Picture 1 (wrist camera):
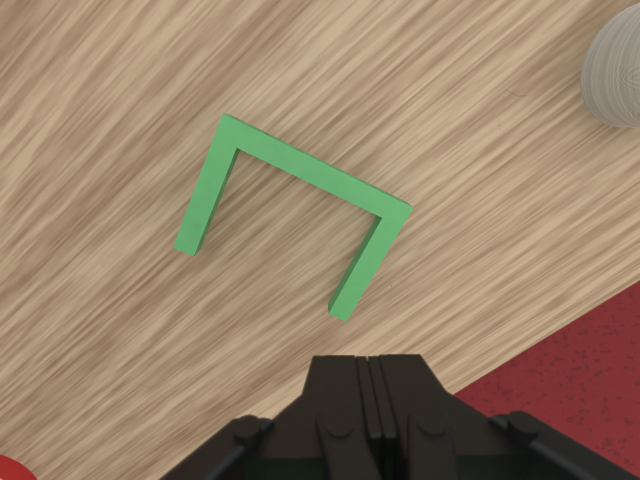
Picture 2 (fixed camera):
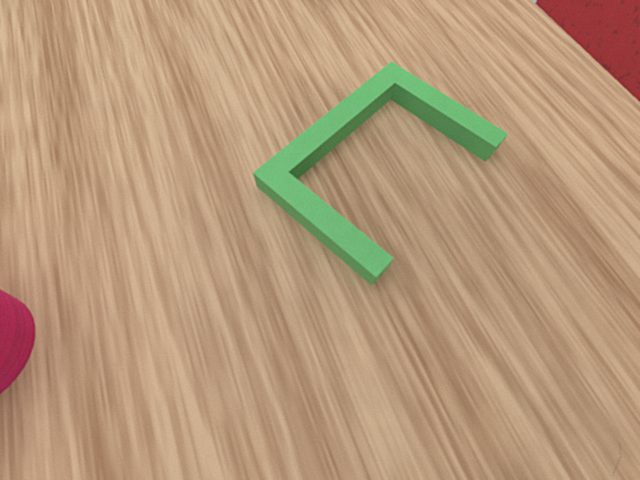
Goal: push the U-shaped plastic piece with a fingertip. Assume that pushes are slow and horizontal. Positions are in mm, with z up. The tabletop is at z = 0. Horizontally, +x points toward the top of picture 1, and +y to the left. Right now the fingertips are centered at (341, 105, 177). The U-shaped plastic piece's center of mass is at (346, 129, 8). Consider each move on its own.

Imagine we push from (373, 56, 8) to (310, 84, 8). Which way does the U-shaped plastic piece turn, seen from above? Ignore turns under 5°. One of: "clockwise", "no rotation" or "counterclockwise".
clockwise

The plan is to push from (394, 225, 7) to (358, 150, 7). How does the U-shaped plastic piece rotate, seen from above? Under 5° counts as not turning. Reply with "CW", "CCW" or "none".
none

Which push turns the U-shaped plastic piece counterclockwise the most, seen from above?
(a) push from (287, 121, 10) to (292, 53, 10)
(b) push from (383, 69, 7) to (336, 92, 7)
(a)

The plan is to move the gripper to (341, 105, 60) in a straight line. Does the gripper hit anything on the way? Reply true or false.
false

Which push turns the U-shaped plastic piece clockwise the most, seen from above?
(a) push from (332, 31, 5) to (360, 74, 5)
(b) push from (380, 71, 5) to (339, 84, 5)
(b)
